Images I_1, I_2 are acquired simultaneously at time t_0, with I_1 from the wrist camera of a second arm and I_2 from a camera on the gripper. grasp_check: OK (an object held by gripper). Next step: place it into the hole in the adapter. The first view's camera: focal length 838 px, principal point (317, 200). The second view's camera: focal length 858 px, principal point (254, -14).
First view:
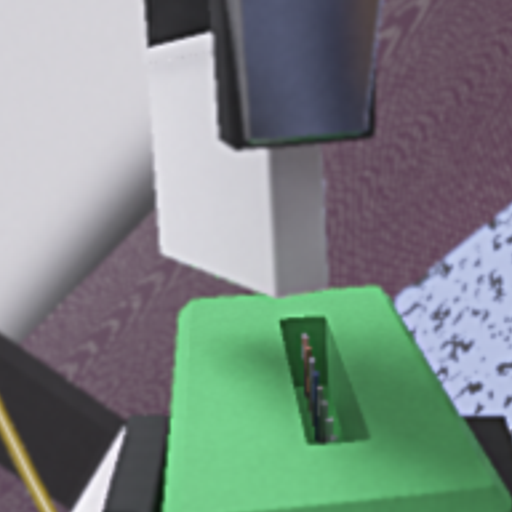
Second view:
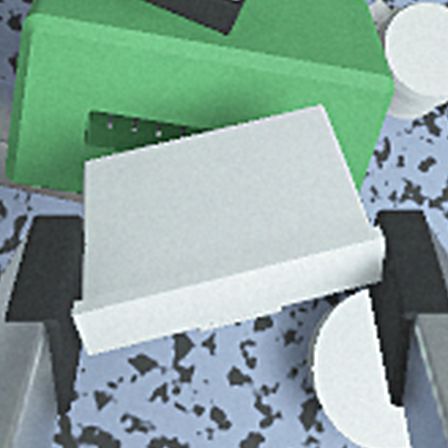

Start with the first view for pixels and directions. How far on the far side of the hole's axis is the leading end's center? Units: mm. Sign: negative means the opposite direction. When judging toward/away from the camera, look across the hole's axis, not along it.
0.0
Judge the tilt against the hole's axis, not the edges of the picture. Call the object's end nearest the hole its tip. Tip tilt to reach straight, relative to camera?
8° away from the camera.
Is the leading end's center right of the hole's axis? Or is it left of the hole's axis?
Left
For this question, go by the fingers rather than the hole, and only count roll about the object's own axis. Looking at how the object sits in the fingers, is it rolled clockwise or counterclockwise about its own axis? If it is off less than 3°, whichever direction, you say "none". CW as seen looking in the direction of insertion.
Counterclockwise
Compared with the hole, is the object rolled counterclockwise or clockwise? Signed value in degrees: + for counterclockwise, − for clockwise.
23
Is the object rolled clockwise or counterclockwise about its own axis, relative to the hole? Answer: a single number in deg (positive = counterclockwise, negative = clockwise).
23
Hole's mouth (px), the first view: (317, 369)
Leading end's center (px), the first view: (233, 269)
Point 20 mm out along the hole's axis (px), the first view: (313, 222)
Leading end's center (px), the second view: (208, 148)
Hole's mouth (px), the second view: (194, 144)
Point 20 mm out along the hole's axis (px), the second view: (190, 225)
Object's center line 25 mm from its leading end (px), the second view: (230, 272)
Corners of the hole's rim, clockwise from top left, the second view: (88, 109), (304, 145), (294, 178), (82, 144)
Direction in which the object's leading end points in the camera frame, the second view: [-0.16, -0.46, 0.88]
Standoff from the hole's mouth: 14.3 mm
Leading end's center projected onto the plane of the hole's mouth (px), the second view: (209, 96)
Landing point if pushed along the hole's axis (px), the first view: (239, 374)
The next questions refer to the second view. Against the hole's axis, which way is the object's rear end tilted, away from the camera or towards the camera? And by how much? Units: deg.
Away, 1°
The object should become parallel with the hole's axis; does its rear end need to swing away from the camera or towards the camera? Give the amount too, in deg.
Towards, 1°
